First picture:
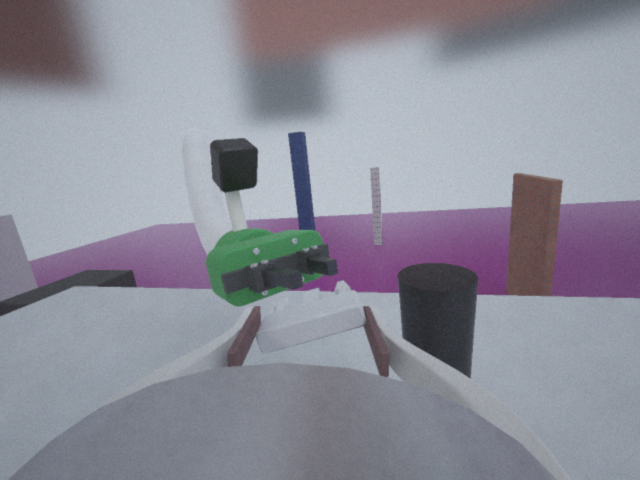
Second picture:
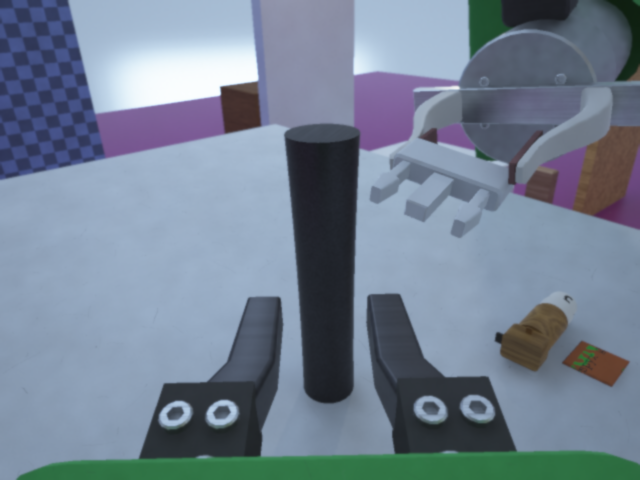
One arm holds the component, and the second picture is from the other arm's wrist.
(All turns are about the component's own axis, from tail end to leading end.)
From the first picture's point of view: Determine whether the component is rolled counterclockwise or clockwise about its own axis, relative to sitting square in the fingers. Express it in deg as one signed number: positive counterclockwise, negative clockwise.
16
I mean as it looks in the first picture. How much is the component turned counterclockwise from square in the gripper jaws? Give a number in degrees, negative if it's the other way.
16
